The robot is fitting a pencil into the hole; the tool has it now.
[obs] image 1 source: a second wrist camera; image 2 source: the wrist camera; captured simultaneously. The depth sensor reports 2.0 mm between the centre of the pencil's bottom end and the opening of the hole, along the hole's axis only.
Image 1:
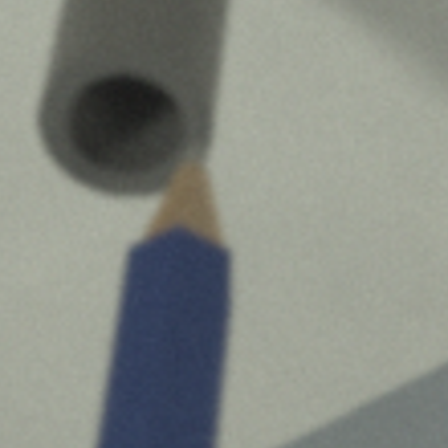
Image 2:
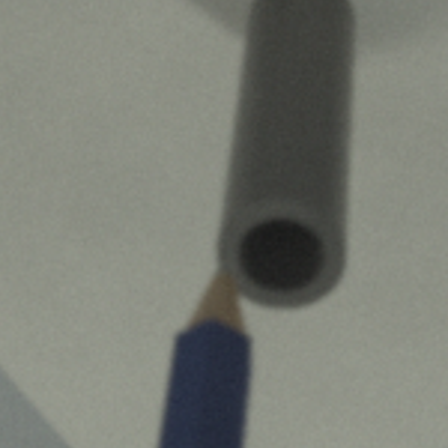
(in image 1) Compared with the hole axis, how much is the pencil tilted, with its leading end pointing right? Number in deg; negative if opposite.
0

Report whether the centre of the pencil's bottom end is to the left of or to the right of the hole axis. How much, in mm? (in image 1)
right, 5.2 mm

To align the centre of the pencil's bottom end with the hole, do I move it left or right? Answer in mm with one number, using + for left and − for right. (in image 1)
5.2
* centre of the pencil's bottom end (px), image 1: (196,148)
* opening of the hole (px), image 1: (125,124)
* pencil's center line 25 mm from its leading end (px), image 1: (166,375)
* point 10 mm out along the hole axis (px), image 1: (111,207)
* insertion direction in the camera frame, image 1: [0.11, -0.44, 0.89]
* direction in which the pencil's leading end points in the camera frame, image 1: [0.11, -0.44, 0.89]
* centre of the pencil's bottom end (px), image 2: (225,261)
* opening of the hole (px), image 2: (281,255)
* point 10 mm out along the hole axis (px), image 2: (275,316)
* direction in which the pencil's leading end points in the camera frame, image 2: [0.11, -0.44, 0.89]
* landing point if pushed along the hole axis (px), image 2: (227,249)
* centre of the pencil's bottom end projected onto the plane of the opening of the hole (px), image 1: (199,132)
